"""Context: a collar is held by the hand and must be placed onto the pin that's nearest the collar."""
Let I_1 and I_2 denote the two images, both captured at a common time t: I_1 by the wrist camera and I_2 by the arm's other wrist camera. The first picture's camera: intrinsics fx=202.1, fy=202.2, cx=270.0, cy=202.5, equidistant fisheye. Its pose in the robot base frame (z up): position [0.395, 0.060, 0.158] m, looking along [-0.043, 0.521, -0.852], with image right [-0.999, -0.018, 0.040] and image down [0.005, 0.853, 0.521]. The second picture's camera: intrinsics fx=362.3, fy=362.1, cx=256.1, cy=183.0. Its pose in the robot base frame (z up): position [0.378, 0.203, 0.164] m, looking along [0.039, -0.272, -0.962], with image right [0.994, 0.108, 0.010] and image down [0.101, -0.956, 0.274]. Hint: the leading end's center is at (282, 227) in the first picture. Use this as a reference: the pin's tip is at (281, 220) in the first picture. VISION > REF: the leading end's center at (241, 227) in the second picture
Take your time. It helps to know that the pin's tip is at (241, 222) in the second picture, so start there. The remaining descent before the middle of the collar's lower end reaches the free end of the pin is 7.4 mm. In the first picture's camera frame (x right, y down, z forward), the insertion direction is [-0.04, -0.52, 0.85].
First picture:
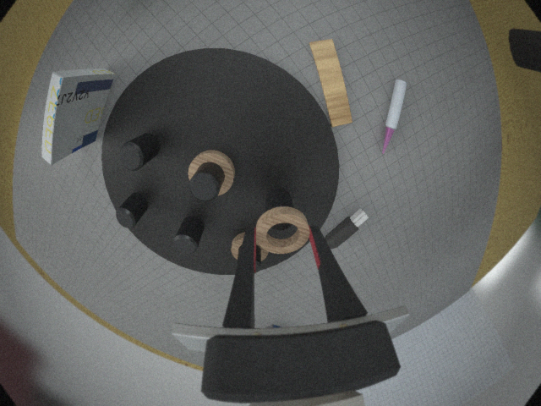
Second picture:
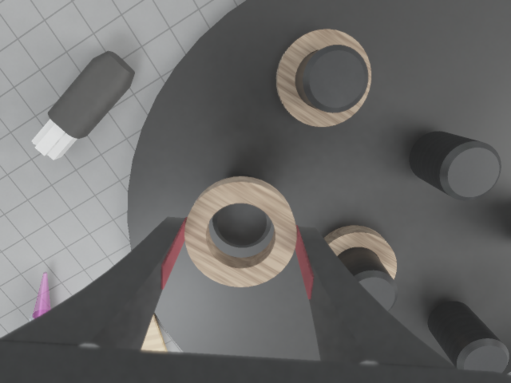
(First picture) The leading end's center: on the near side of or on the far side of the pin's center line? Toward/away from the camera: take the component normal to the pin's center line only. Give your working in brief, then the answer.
The first picture: leading end at (282, 227), pin at (281, 220)
The second picture: leading end at (241, 227), pin at (241, 222)
Let g be the gap along the axis, d the offset away from the first picture's camera, and s the offset to the right in the first picture
s ≈ -0.1 mm
In the first picture it looks 5.4 mm out along the axis: 0.6 g + 0.8 d = 5.4
In the second picture it looks 1.7 mm out along the axis: 0.38 g - 0.92 d + 0.12 s = 1.7
Solving: g = 7.4 mm, d = 1.2 mm
So: far side

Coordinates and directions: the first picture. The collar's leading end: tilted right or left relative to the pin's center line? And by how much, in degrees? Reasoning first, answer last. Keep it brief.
Leading end at (282, 227)
10 mm back along its center line: (283, 237)
If it were straight, that would be at (283, 236)
The difference has a component of 0.0 px left
At about 1.44 px/mm, that's 0.0 / 1.44 = 0.0 mm
Its tail end leans asin(0.0 / 10) = 0° that way
So: 0°

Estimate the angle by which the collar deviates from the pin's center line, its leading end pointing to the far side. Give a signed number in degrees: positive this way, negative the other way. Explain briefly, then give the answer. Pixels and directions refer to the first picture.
Leading end at (282, 227)
10 mm back along its center line: (283, 237)
If it were straight, that would be at (283, 236)
The difference has a component of 0.4 px to the far side
At about 1.07 px/mm, that's 0.4 / 1.07 = 0.4 mm
Its tail end leans asin(0.4 / 10) = 2° that way, so its leading end points to the near side
So: -2

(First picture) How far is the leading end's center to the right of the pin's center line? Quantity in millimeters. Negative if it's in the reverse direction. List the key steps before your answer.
Leading end at (282, 227), pin at (281, 220)
Gap along the axis ≈ 7.4 mm
Pushed straight on, it lands at (281, 221)
Its miss has a component of 0.2 px left
Scale that way ≈ 1.31 px/mm
Offset = 0.2 / 1.31 = 0.2 mm
So: -0.2
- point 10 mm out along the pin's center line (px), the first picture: (282, 228)
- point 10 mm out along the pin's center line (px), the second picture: (241, 233)
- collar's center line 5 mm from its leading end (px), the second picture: (241, 232)
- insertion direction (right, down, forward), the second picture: [-0.01, -0.27, 0.96]
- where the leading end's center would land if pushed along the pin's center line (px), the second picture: (242, 219)

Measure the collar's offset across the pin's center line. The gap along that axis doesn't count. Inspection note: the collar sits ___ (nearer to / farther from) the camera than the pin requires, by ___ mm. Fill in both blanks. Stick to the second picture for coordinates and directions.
Nearer to, 1.2 mm
